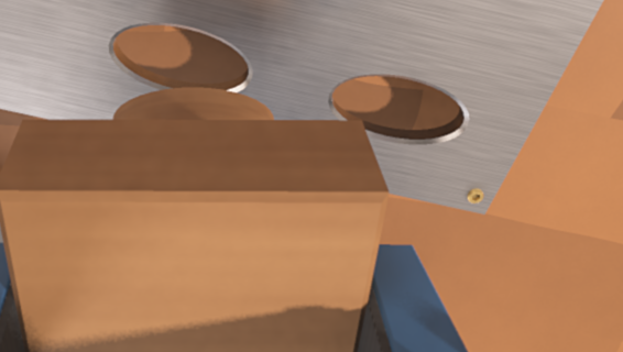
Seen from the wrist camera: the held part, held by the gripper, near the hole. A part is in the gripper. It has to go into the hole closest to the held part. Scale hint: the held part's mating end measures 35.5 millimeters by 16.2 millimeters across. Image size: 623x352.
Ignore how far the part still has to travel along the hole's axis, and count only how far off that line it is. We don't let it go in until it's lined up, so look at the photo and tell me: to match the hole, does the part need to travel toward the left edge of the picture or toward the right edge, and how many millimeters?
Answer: Toward the left edge, 5.5 mm
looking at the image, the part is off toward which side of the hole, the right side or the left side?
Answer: the right side
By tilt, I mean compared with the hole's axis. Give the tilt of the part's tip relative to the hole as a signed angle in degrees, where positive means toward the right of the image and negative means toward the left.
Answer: -4°
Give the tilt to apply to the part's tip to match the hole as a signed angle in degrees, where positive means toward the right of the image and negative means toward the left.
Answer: +4°
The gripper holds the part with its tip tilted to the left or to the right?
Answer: The tip is tilted to the left.
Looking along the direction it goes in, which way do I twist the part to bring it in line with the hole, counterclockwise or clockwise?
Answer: Twist it 12° clockwise.
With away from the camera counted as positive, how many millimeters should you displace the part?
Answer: 1.8 mm
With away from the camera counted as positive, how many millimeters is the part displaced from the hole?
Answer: -1.8 mm
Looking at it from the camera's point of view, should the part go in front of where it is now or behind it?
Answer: behind
